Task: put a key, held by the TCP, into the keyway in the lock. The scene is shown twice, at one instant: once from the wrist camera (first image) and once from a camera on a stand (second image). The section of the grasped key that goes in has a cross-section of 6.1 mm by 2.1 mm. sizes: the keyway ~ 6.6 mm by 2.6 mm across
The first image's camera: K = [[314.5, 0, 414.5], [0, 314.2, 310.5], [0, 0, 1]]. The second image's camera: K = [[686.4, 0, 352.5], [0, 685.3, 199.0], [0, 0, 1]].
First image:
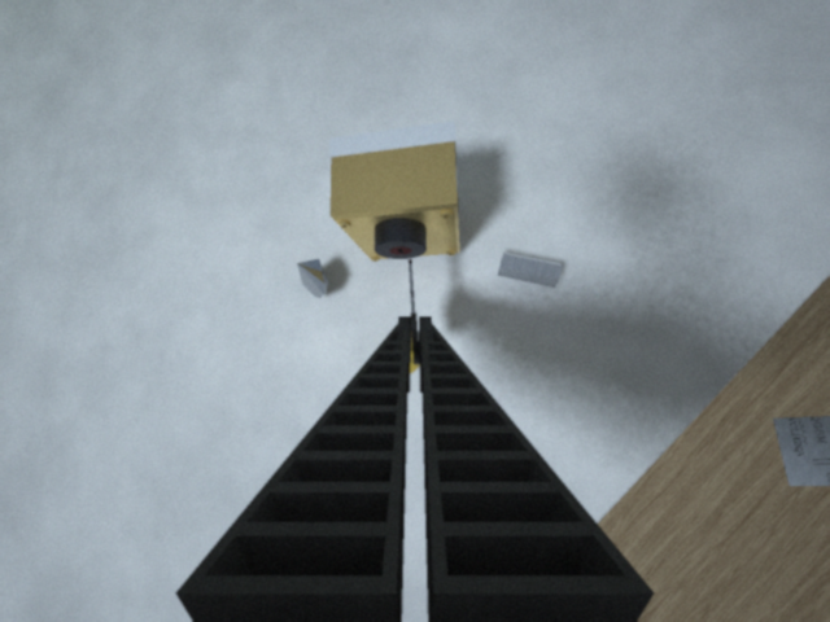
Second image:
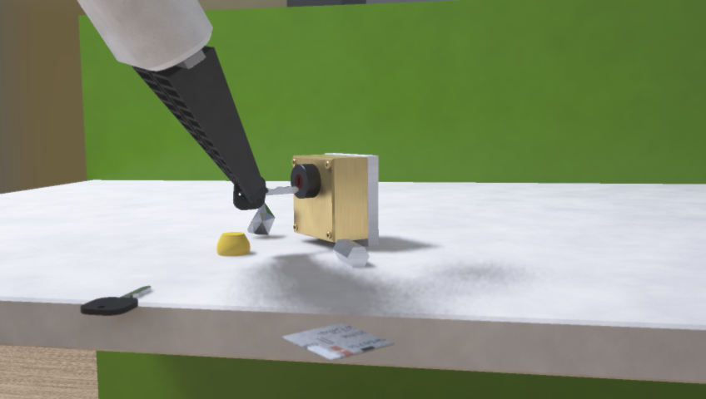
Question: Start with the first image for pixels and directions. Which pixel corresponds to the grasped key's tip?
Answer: x=410, y=260
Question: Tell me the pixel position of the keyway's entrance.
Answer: x=400, y=251
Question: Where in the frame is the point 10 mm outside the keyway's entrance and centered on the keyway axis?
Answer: x=401, y=269
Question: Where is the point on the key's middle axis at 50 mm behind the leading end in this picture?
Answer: x=415, y=352
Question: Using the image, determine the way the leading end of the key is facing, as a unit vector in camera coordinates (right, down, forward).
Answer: [-0.06, -0.98, 0.17]
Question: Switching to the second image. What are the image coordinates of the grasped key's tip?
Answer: x=297, y=189
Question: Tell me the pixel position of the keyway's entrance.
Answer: x=298, y=181
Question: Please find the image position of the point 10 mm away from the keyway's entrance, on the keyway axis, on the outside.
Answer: x=288, y=182
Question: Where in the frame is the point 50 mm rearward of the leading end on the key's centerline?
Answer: x=241, y=193
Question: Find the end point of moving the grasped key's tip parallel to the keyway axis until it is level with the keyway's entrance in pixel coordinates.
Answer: x=301, y=188
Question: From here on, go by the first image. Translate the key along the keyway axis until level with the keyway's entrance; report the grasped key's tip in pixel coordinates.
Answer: x=409, y=253
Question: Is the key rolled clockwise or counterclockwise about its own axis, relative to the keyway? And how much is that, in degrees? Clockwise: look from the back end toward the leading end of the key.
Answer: Can't tell exactly from this view: somewhere between 34° clockwise and 2° clockwise. I'd look again from closer, or from another side.
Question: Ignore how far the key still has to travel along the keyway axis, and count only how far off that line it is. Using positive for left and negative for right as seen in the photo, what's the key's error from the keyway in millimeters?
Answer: -4.9 mm
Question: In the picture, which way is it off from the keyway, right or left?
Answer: right
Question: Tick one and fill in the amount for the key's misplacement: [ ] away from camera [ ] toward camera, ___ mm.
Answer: Away from camera, 4.8 mm
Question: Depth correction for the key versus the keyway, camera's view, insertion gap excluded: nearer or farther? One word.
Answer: nearer
